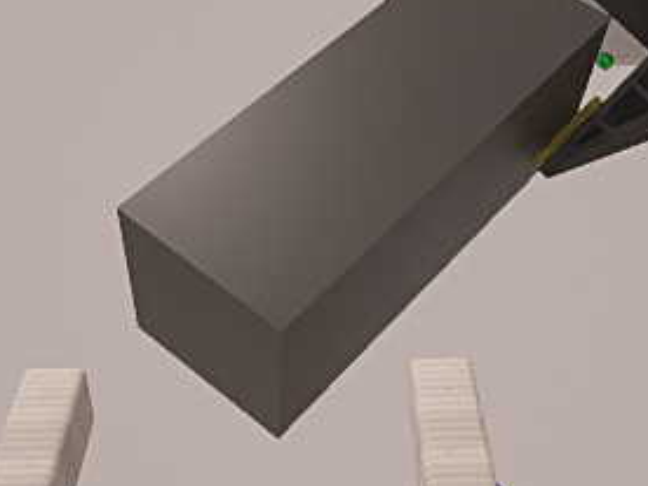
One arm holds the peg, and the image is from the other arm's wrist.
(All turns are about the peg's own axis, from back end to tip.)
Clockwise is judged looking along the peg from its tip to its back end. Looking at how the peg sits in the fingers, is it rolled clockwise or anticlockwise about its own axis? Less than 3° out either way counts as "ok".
Anticlockwise
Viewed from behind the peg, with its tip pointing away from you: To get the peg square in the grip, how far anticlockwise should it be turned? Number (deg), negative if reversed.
18
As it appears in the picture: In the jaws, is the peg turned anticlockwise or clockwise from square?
Anticlockwise
